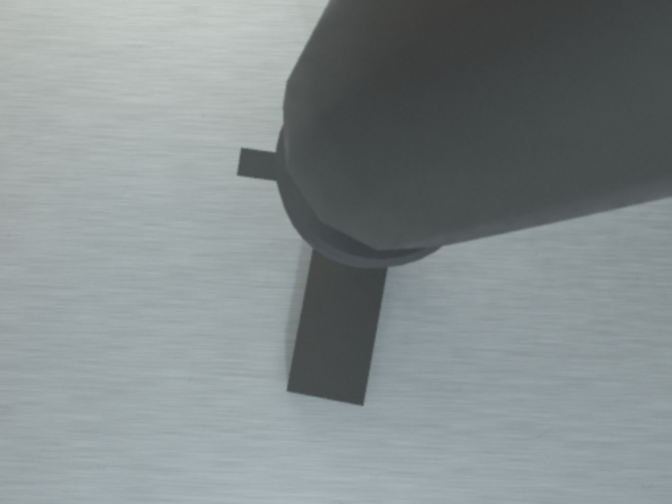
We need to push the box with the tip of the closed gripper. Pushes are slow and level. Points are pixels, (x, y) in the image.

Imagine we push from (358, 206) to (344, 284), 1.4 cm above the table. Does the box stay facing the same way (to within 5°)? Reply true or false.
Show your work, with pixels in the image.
In the image, it goes mostly down.
The center of mass is at (337, 323).
The push's line passes through the center of mass.
Pushing down, through the center of mass, slides it with almost no turn.
Answer: true
